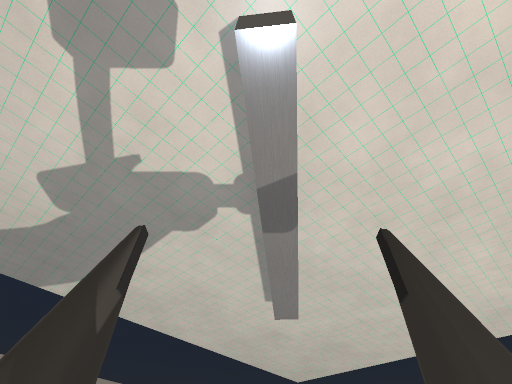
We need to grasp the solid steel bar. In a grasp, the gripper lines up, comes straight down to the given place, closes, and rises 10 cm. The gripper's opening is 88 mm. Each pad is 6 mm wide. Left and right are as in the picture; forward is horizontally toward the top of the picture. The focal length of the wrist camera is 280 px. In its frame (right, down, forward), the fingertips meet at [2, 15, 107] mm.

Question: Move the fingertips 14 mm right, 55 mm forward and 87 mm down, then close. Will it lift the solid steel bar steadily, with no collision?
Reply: No

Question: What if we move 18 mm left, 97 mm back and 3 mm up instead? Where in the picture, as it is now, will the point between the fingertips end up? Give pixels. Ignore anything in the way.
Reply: [230, 338]

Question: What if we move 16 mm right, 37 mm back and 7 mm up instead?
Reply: [296, 296]

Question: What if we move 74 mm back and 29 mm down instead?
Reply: [260, 272]

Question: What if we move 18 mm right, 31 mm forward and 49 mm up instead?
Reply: [364, 332]
